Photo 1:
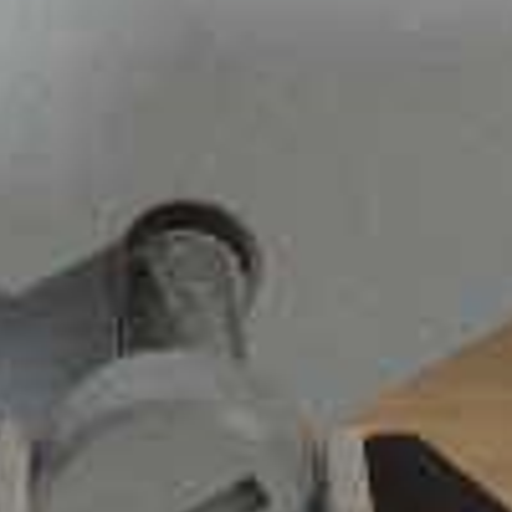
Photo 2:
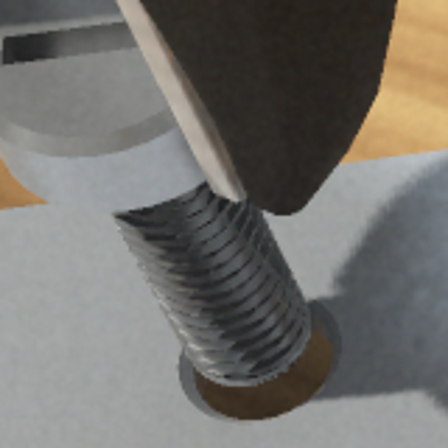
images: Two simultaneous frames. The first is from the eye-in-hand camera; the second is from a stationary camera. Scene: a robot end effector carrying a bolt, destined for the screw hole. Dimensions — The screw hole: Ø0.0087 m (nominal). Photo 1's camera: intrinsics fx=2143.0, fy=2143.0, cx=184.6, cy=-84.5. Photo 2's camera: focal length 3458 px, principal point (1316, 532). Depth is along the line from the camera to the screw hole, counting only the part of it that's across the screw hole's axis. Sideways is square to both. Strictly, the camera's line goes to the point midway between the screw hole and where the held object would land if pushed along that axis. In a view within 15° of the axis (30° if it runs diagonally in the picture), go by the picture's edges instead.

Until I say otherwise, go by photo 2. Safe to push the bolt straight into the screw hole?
Yes. It's lined up and straight, so guide it straight in.
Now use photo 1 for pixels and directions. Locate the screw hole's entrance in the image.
(183, 269)
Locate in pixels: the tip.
(183, 284)
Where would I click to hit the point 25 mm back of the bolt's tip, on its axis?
(177, 495)
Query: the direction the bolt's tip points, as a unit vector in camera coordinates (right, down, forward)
[0.01, -0.28, 0.96]
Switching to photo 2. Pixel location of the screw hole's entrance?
(260, 355)
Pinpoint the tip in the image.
(251, 337)
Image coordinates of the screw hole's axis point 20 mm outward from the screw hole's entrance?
(159, 161)
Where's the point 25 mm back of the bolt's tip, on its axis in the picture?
(121, 85)
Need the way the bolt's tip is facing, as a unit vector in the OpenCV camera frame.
[0.03, 0.52, 0.85]
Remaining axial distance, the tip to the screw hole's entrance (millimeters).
2 mm
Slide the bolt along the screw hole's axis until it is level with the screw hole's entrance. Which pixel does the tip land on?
(260, 354)
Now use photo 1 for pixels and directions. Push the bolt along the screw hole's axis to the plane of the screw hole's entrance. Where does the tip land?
(183, 270)
